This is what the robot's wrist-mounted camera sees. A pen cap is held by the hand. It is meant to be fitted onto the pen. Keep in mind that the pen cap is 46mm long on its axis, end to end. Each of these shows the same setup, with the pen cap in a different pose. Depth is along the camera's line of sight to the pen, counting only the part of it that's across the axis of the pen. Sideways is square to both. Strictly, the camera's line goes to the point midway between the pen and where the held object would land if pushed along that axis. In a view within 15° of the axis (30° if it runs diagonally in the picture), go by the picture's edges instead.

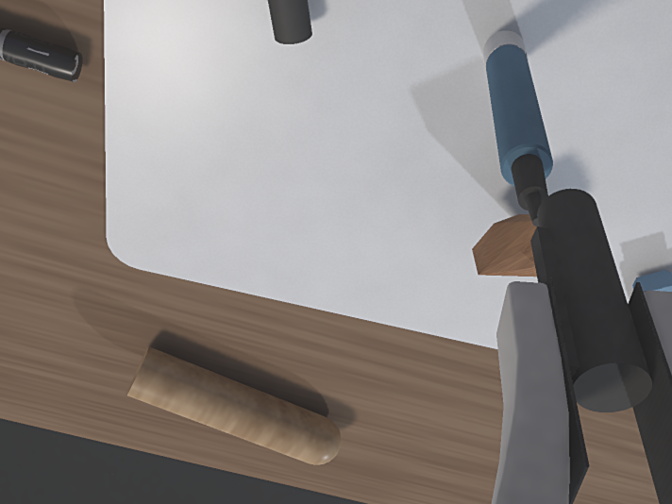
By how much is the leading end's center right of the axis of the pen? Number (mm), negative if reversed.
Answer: 6.2
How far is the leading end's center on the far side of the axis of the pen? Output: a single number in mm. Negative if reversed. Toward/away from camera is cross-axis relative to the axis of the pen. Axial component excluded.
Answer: -7.0

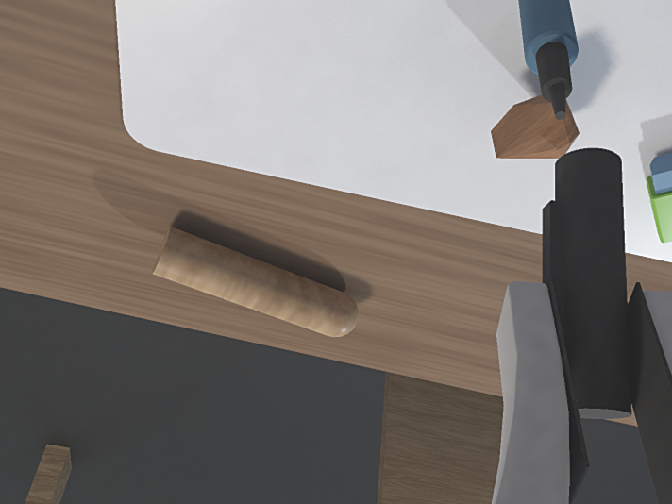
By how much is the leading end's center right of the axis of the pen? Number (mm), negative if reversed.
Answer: 3.7
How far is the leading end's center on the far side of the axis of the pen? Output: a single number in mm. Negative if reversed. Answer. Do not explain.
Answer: -10.8

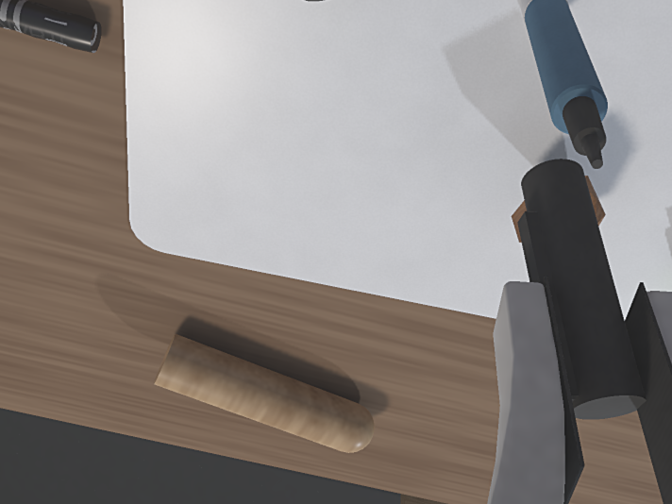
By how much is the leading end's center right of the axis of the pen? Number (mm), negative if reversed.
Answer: -8.9
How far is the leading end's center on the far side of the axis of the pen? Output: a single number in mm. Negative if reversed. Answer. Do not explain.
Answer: -6.5

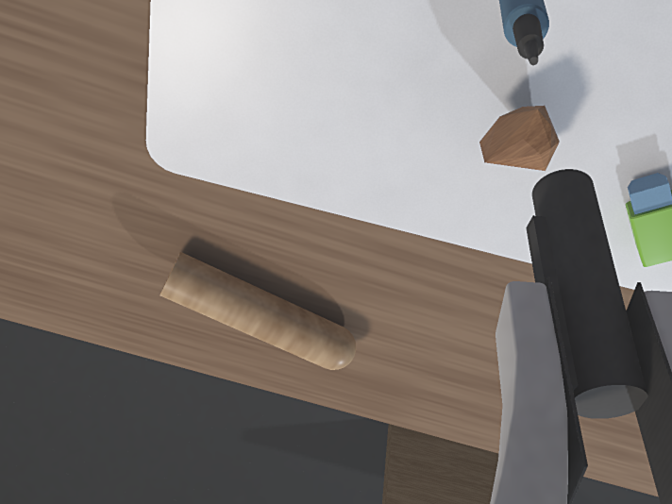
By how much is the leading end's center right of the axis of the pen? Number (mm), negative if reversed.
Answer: 0.1
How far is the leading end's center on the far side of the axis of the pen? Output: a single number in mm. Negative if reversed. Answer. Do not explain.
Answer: 1.4

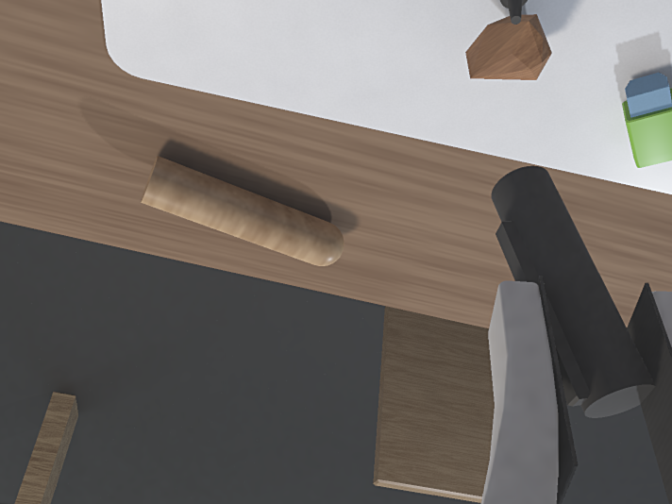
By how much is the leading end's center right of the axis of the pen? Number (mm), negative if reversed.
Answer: -1.6
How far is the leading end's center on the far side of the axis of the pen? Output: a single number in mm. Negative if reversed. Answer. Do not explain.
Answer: 1.9

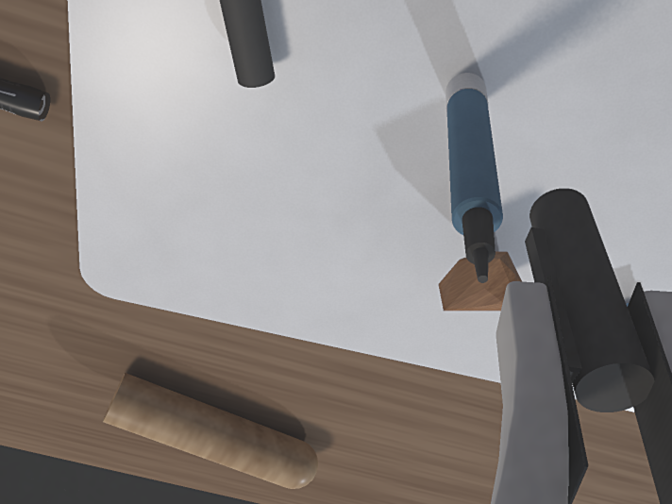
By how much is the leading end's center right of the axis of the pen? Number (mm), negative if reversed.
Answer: 17.8
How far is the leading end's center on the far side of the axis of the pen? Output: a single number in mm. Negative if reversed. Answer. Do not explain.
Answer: -15.4

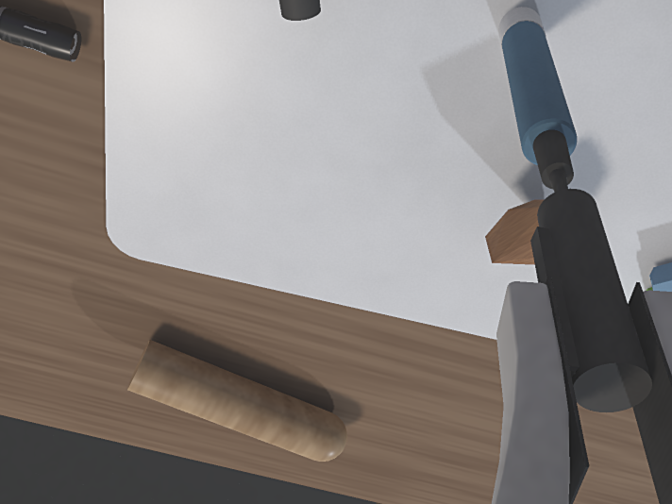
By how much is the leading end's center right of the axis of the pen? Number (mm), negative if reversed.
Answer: 0.0
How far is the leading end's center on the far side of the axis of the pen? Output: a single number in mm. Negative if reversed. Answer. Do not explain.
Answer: 0.0

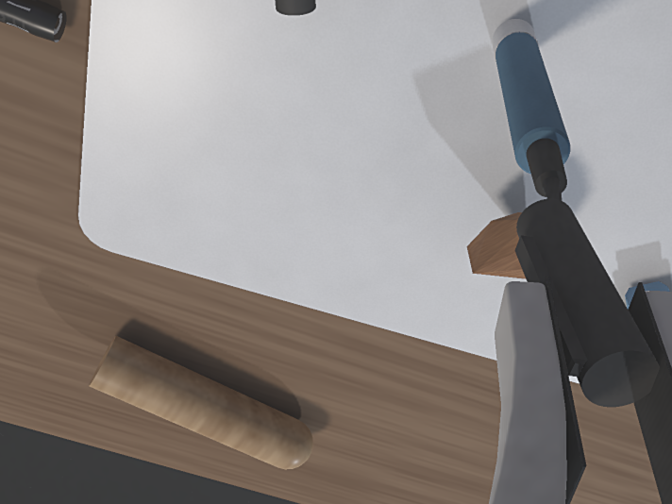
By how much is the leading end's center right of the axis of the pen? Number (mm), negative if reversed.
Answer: -3.1
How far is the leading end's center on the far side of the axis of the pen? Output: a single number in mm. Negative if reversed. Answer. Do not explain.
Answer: 1.4
